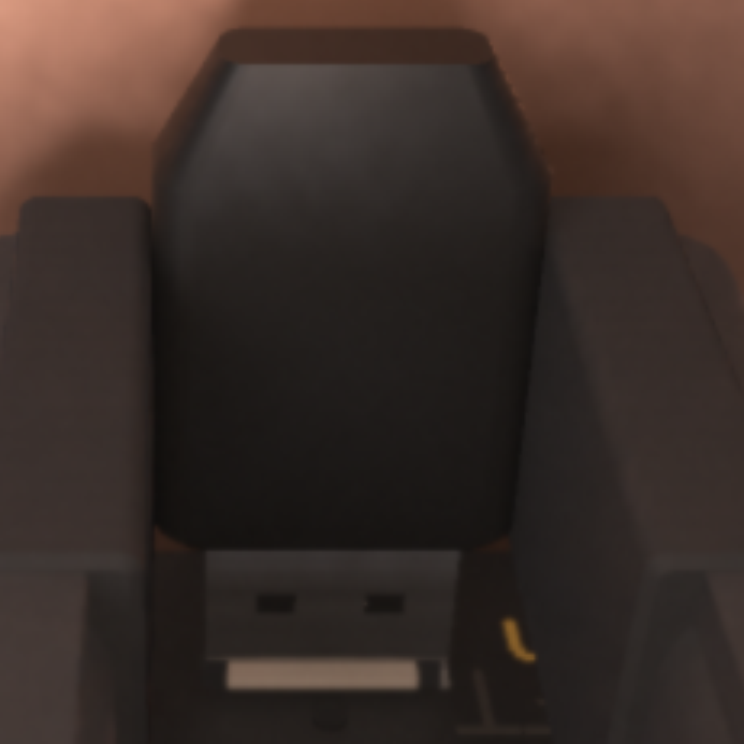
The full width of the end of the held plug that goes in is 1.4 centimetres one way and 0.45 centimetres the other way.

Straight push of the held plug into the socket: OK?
Yes. It's lined up and straight, so push it straight in.
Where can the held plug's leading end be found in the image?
(324, 637)
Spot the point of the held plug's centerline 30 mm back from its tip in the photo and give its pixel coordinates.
(348, 170)
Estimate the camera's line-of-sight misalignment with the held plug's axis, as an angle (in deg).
51°
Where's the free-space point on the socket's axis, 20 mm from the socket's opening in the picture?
(338, 369)
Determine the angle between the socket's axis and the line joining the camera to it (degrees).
50°
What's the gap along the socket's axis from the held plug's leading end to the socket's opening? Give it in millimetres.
1.6 mm
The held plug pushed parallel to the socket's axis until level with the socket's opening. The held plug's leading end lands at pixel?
(323, 658)
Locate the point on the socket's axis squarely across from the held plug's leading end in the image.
(324, 638)
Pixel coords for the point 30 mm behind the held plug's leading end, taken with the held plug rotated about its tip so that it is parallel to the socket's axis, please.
(348, 170)
